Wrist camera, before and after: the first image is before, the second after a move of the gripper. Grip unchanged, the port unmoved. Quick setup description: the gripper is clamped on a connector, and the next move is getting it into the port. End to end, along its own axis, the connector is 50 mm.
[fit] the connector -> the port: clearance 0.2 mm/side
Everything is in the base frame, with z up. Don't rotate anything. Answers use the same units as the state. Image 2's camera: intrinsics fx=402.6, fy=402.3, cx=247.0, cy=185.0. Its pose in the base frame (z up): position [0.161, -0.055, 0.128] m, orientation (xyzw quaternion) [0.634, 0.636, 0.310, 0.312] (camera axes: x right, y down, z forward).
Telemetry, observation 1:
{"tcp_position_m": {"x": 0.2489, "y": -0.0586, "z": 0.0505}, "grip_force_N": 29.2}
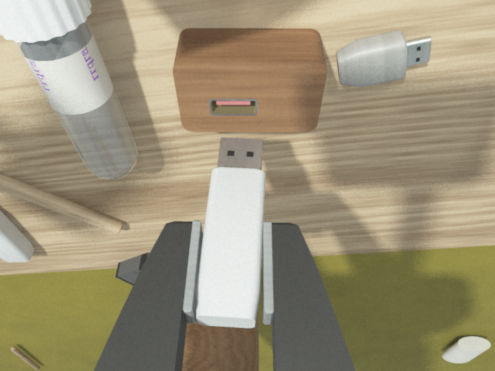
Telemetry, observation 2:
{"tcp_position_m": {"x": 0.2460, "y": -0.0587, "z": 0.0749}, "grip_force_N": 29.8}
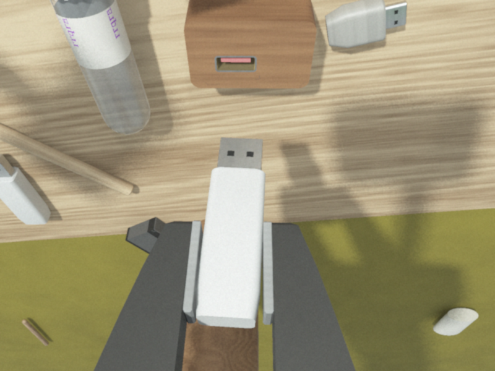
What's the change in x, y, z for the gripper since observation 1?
{"x": -0.0029, "y": -0.0001, "z": 0.0244}
